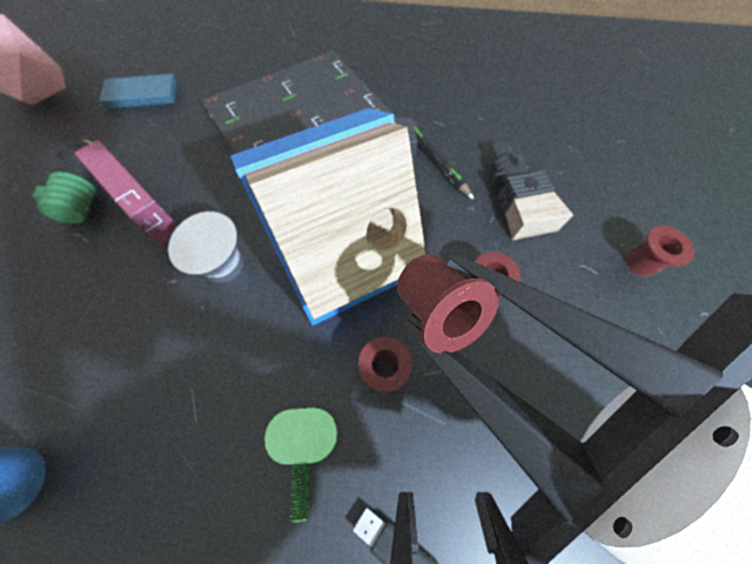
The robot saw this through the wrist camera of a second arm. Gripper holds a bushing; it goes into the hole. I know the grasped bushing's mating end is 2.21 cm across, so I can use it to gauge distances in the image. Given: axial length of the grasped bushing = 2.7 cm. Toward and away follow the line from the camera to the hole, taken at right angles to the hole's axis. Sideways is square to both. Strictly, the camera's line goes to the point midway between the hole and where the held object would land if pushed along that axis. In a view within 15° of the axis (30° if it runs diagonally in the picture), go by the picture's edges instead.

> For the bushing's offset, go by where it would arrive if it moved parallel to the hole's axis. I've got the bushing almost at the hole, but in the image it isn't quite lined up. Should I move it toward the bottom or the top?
top

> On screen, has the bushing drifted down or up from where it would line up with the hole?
Down

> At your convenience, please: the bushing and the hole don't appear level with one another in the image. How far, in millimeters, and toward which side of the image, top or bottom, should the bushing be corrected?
Toward the top, 6 mm

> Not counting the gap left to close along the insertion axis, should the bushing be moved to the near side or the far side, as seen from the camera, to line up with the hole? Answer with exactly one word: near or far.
far

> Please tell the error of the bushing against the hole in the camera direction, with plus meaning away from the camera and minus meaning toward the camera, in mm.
-1 mm

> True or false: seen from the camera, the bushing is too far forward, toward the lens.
True
